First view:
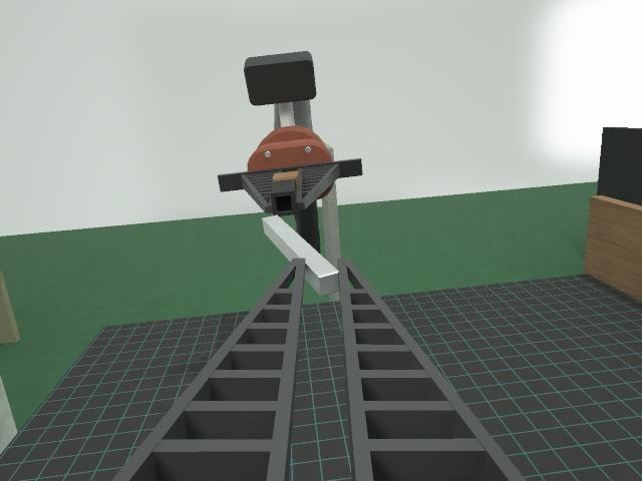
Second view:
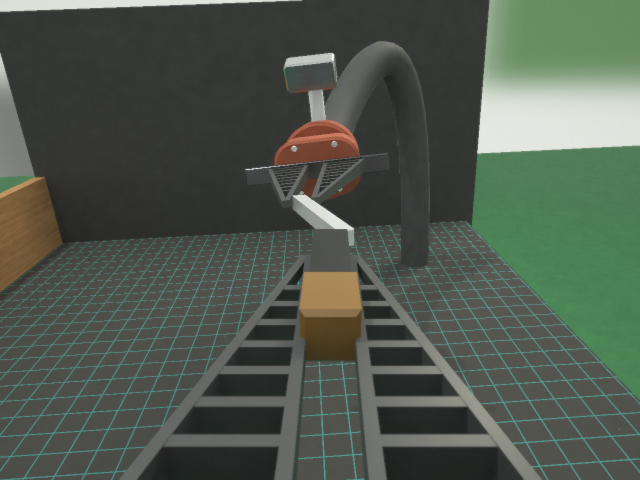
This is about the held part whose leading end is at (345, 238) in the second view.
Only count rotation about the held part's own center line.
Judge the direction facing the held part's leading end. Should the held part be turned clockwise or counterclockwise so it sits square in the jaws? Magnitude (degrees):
Counterclockwise, 7°

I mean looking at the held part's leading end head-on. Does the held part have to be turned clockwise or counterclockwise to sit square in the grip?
Counterclockwise

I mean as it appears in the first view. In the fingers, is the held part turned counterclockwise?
Yes

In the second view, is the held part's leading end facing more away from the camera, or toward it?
Toward

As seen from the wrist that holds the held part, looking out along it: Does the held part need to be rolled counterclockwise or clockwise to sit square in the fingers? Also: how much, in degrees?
Clockwise, 7°
